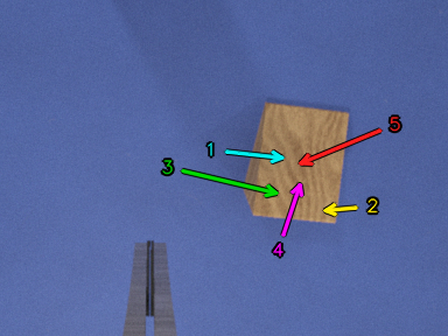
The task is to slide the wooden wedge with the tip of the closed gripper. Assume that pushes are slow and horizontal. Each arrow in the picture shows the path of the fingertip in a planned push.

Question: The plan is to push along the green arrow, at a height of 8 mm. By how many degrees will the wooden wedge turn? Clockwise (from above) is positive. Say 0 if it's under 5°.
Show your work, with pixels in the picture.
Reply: The push goes from [182, 170] to [276, 193].
In the picture, it goes mostly right.
The center of mass is at [294, 171].
The push's line passes below the center of mass.
Pushing right, below the center of mass, turns it counterclockwise.
Answer: -26
